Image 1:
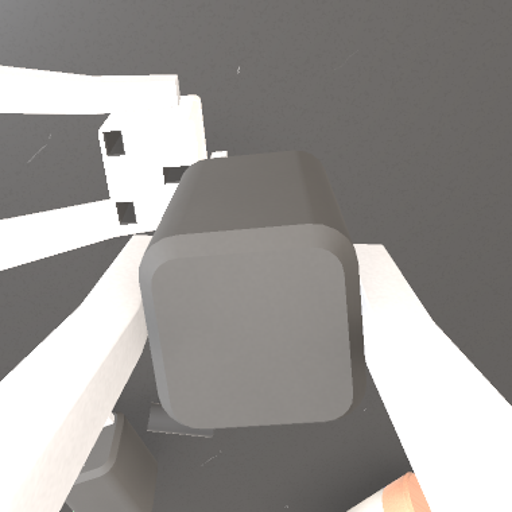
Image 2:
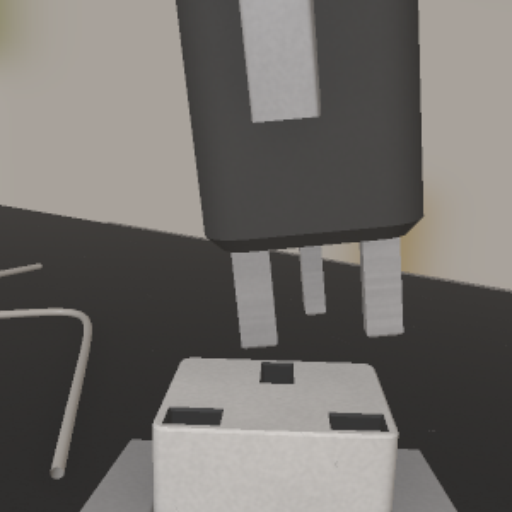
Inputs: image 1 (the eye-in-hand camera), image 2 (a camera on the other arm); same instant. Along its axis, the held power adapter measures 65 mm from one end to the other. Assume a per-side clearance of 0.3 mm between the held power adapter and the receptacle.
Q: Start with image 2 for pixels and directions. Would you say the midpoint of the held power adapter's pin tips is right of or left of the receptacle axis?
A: Right

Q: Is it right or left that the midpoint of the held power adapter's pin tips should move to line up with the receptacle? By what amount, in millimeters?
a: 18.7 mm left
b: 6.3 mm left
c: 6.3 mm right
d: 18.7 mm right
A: b

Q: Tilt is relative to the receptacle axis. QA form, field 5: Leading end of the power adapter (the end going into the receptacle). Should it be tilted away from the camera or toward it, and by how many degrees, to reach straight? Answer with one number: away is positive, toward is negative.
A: -3.0°

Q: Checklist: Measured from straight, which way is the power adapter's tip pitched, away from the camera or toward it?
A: The tip is pitched 3.0° away from the camera.

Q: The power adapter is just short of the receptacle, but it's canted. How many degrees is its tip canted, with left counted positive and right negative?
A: -6.8°

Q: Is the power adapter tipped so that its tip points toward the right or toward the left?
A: Its tip points toward the right.

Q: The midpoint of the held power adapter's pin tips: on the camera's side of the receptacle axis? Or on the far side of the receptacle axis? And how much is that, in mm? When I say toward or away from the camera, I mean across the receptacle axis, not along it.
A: 29.7 mm to the far side

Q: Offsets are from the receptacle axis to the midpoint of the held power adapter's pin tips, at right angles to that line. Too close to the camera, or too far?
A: Too far.

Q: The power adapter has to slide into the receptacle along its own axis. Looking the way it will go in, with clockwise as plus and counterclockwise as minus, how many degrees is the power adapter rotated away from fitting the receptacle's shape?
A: -1.8°

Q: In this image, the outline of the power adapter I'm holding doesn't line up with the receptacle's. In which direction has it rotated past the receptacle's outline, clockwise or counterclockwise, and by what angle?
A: Counterclockwise, 1.8°.
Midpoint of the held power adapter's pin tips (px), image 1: (258, 195)
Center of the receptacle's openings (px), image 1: (153, 176)
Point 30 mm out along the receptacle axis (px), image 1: (133, 233)
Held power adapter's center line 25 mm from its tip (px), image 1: (257, 233)
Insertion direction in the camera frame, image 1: [-0.02, -0.33, 0.94]
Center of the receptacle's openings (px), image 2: (276, 391)
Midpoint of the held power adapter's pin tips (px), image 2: (317, 321)
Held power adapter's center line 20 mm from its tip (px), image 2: (309, 218)
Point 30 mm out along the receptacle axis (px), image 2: (283, 187)
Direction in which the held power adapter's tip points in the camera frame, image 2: [0.09, 0.95, 0.28]
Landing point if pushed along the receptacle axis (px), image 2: (316, 332)
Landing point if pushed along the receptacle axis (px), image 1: (258, 191)
